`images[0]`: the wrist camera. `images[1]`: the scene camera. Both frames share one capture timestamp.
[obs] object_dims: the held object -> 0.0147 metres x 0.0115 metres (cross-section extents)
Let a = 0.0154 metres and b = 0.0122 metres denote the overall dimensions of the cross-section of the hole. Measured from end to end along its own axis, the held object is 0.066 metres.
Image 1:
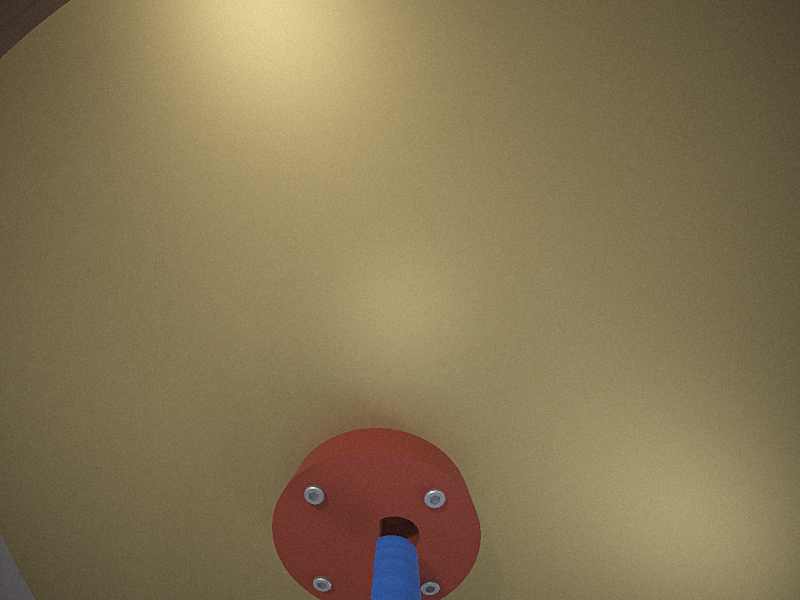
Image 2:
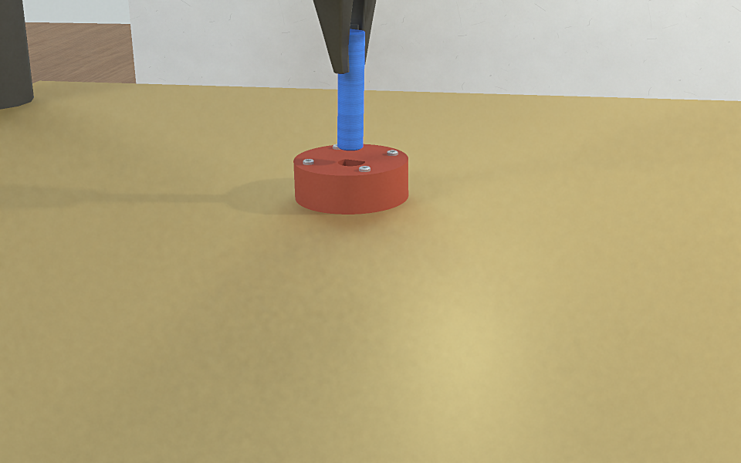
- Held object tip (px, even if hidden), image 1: (391, 554)
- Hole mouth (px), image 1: (394, 536)
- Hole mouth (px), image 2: (351, 162)
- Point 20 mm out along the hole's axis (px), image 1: (393, 576)
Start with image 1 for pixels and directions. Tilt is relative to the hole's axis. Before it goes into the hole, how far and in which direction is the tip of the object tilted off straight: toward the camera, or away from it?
3° away from the camera
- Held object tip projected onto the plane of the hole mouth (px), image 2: (350, 161)
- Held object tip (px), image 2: (350, 147)
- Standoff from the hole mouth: 8.4 mm
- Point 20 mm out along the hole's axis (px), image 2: (350, 128)
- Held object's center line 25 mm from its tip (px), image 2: (350, 104)
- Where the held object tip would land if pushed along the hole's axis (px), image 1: (392, 538)
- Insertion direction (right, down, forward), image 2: [0.02, 0.94, 0.34]
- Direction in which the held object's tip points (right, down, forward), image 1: [0.00, 0.07, 1.00]
